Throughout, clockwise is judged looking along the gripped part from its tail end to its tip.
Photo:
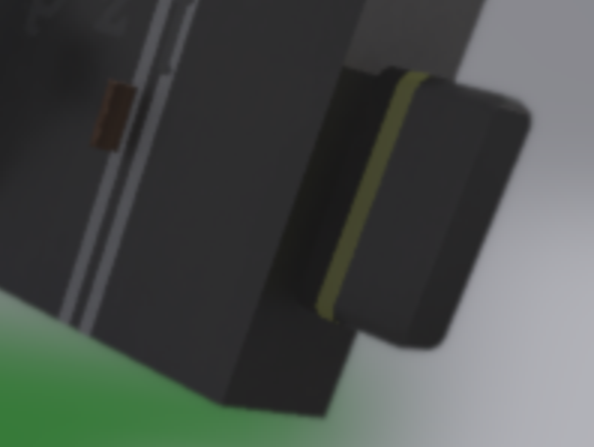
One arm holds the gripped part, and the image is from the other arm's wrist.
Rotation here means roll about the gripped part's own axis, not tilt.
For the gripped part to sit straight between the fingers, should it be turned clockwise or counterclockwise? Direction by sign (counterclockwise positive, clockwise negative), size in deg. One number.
5.2
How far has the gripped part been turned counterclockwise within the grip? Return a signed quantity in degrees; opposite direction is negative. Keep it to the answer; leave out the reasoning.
-5.2
